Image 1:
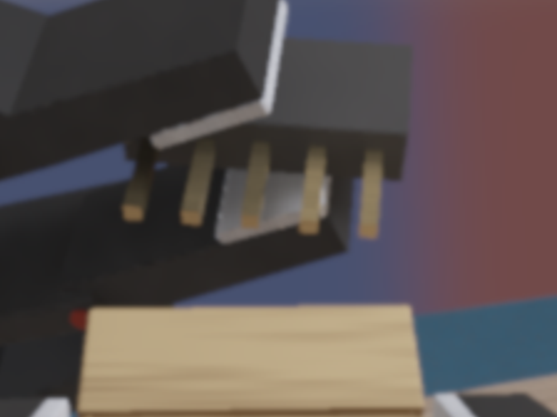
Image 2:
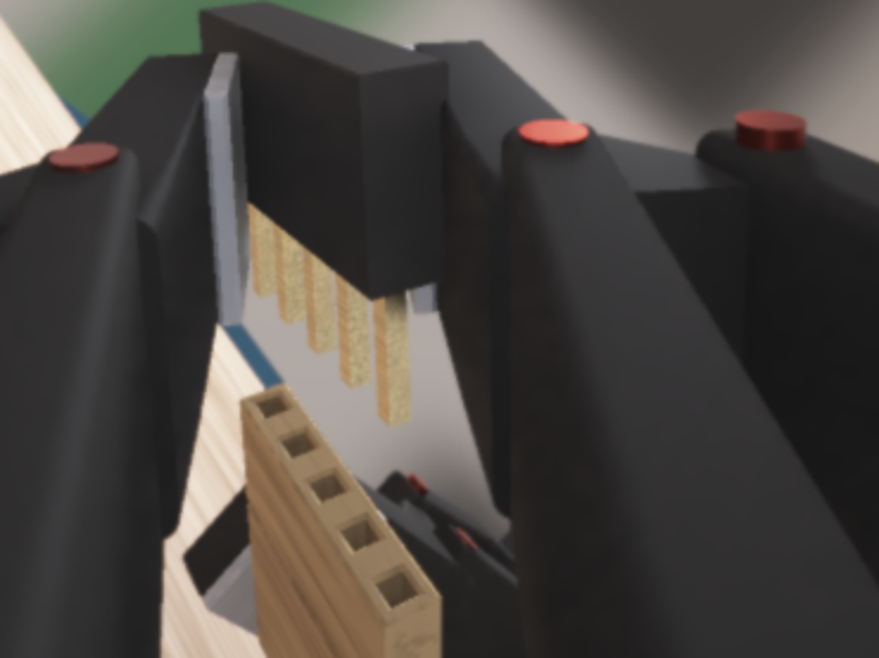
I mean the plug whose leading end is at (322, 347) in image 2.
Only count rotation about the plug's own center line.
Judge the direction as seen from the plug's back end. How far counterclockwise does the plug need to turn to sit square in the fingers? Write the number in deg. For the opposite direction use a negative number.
-25.2

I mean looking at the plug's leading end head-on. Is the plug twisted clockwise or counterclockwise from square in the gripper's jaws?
Clockwise

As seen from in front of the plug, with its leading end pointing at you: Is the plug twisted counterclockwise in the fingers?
No
